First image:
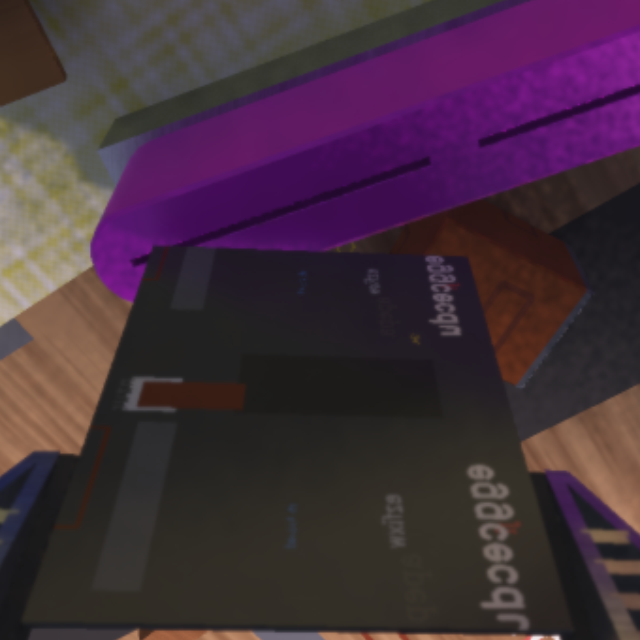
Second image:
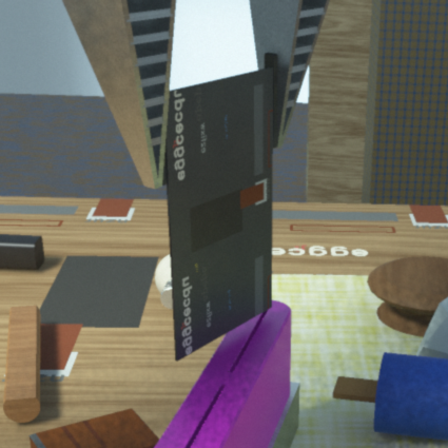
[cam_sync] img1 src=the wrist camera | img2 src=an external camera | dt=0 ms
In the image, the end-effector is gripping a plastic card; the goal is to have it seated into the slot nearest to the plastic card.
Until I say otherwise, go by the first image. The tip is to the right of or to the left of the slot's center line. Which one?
right
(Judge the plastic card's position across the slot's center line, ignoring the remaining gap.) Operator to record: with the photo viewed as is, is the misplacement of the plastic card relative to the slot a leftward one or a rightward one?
Rightward
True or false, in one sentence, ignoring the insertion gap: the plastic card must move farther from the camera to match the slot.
False, it must not move farther from the camera.
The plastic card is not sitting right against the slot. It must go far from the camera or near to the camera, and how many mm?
Near to the camera, by 5.6 mm.
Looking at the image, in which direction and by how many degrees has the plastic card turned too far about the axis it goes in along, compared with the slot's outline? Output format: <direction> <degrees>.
clockwise 22
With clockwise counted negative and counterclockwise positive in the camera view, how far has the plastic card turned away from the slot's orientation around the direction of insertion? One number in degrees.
-22°
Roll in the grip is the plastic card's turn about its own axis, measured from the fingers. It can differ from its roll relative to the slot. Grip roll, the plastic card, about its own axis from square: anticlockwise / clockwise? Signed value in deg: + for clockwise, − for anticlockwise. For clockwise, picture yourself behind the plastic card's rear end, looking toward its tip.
-1
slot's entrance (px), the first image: [277, 213]
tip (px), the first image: [311, 252]
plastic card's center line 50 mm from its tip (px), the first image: [307, 419]
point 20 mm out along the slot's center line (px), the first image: [271, 265]
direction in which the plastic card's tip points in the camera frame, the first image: [-0.03, -0.59, 0.81]
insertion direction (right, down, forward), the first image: [-0.03, -0.59, 0.81]
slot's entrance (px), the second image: [250, 336]
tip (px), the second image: [226, 332]
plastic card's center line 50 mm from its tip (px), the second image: [223, 193]
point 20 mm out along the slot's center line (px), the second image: [250, 284]
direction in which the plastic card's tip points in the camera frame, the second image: [-0.05, 0.87, 0.48]
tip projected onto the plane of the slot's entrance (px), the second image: [226, 338]
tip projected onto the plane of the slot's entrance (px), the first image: [312, 247]
